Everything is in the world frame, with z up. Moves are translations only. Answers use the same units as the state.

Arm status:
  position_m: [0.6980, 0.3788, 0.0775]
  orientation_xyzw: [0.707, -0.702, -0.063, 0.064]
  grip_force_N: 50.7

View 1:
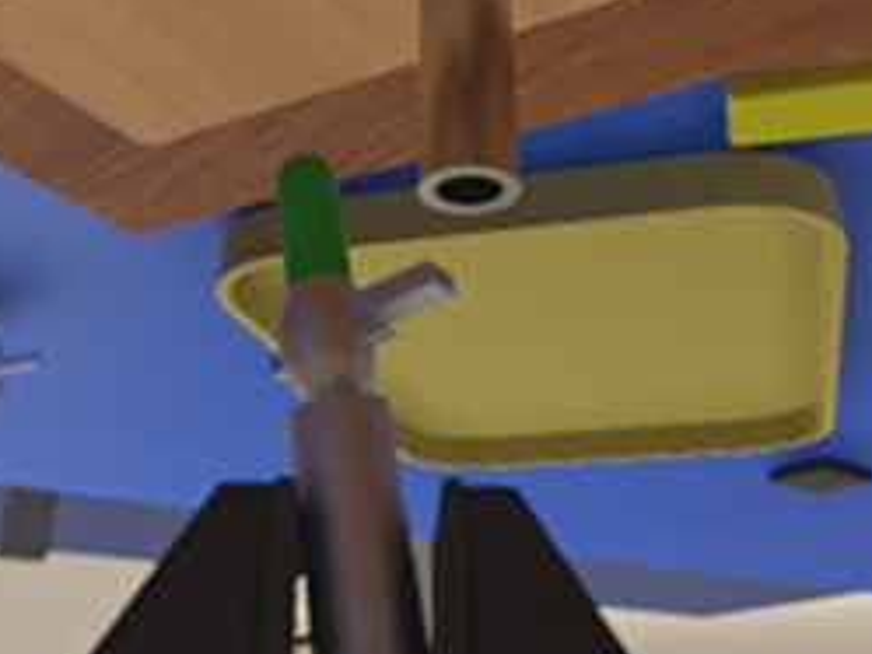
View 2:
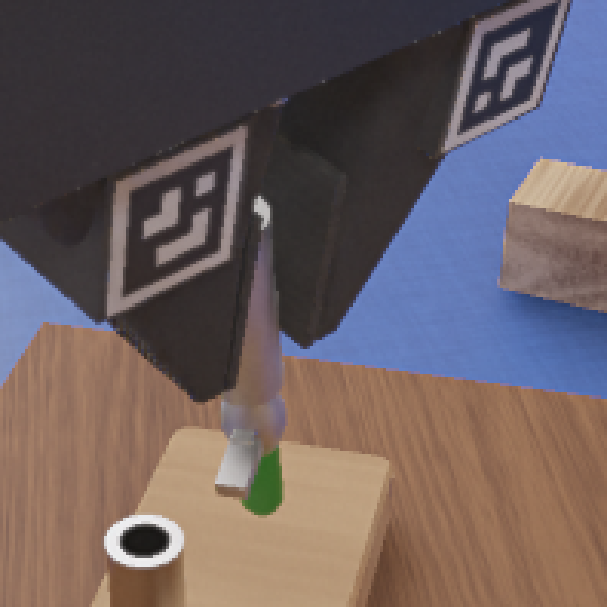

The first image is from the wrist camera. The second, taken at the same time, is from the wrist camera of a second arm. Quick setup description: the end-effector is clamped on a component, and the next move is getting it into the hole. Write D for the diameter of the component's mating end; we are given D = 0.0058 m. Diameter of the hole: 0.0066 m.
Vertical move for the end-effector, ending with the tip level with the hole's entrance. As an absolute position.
[0.6980, 0.3788, 0.0769]
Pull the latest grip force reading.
50.7 N
